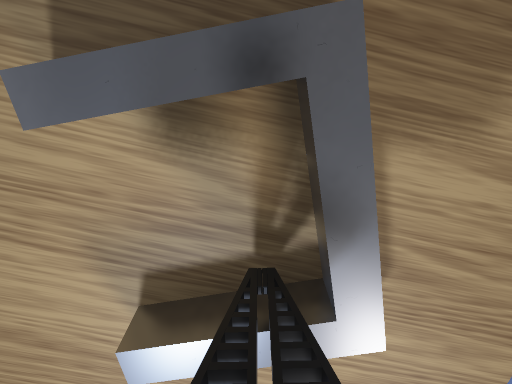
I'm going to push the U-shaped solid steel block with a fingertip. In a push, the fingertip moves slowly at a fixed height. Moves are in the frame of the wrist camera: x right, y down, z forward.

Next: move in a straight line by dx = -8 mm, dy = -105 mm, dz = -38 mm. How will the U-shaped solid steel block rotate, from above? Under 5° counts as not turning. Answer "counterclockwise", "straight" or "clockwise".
straight
